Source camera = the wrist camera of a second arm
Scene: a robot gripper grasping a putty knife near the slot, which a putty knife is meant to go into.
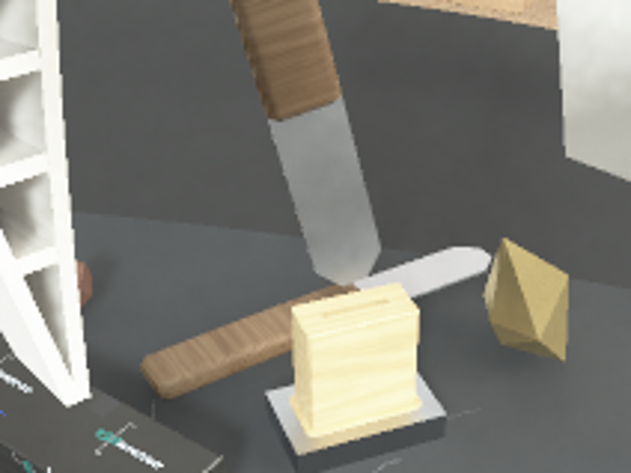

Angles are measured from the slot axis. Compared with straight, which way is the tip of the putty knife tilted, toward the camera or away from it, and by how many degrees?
Away from the camera, 5°

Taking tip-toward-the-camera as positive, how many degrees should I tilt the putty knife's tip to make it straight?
5 degrees

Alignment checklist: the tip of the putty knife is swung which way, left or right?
right
